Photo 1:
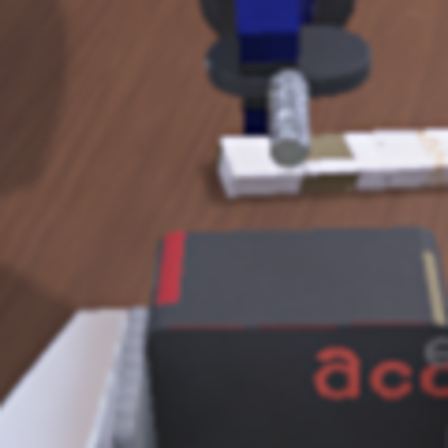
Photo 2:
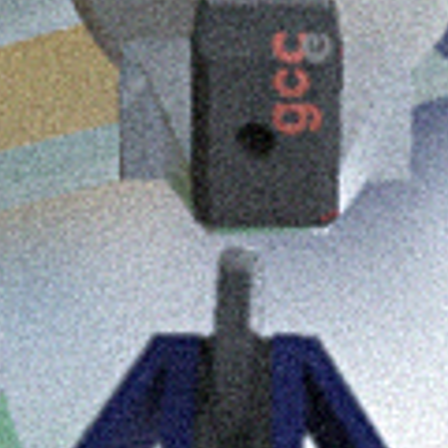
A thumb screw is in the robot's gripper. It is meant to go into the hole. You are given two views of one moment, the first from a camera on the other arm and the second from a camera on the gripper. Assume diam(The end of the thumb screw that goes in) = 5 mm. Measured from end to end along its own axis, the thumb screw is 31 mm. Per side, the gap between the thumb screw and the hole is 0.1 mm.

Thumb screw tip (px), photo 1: (288, 153)
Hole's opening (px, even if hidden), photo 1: (298, 301)
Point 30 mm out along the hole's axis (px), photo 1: (294, 139)
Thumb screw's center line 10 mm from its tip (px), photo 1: (288, 110)
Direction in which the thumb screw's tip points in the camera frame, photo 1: [-0.03, 0.49, -0.87]
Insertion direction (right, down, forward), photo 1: [-0.02, 0.50, -0.87]
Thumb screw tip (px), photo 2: (240, 263)
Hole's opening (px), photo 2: (254, 141)
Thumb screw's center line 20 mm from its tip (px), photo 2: (235, 363)
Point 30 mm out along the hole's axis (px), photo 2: (253, 261)
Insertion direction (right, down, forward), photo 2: [-0.02, -0.33, 0.95]
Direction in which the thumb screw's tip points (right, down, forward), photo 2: [-0.01, -0.32, 0.95]
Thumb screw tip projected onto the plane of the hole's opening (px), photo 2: (242, 146)
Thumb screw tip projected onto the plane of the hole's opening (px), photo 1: (292, 313)

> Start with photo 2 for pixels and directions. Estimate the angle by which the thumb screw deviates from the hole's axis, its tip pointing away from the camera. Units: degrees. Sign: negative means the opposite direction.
0

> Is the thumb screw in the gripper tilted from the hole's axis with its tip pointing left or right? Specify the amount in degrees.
1 deg right
